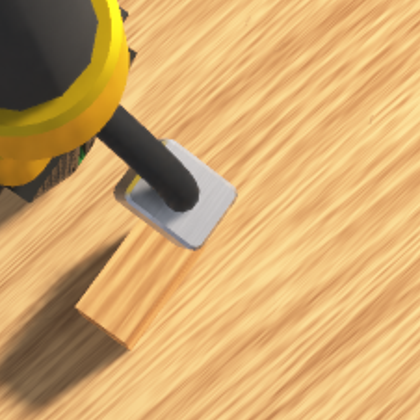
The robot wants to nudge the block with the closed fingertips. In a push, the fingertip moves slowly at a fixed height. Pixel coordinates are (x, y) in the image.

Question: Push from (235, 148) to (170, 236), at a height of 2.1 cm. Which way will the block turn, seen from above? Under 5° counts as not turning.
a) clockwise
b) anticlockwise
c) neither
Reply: c
